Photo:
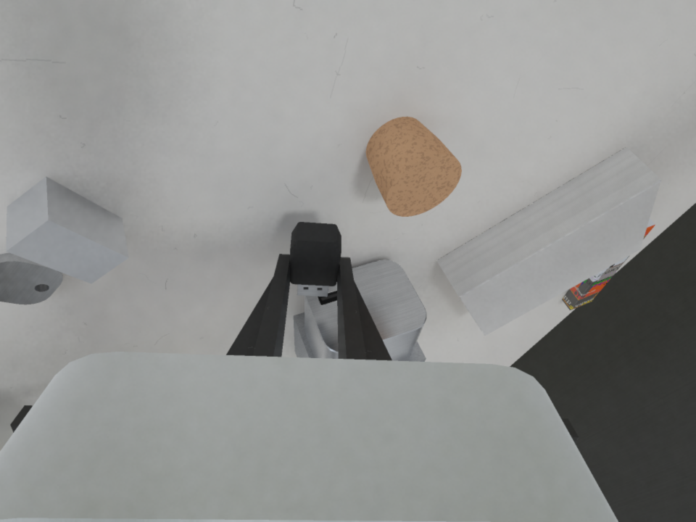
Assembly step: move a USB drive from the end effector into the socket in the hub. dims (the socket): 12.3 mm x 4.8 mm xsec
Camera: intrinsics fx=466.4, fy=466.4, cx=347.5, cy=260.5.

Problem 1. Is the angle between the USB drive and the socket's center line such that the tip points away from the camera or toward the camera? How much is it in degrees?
1° away

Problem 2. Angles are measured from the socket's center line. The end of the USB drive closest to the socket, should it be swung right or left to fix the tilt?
It should be swung right.

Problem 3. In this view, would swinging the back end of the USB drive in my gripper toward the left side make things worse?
No

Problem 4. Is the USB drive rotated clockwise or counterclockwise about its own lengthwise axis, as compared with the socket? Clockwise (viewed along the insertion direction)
clockwise

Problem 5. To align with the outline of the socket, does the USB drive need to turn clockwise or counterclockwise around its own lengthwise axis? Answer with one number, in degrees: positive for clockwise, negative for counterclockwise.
-22

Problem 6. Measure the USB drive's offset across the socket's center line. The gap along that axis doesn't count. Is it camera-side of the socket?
Yes.

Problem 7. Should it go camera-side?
No.

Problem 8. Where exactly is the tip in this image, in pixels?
[312, 291]

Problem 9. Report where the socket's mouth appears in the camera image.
[332, 296]

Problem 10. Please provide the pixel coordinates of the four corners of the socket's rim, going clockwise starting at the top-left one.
[317, 296], [343, 288], [347, 297], [321, 305]

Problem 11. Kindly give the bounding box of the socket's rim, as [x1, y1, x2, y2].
[317, 288, 347, 305]

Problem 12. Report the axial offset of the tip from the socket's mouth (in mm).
15

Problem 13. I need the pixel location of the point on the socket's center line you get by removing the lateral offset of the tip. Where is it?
[334, 277]
